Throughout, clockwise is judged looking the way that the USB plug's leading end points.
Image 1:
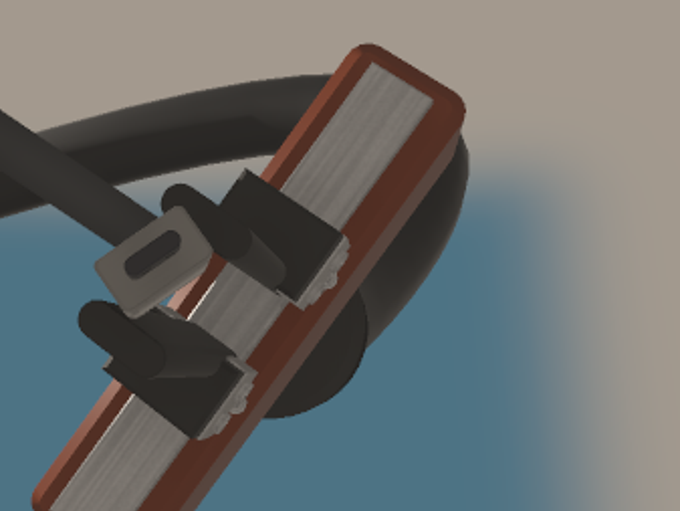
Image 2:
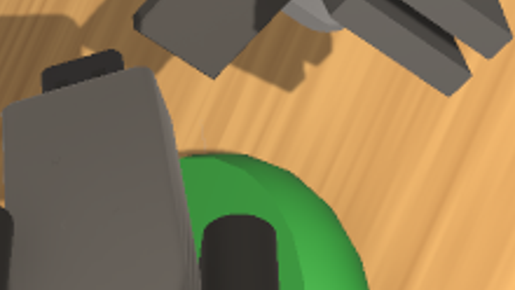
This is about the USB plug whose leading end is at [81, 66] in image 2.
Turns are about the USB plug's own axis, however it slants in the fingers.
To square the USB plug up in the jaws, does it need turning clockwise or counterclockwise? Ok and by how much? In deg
19° clockwise
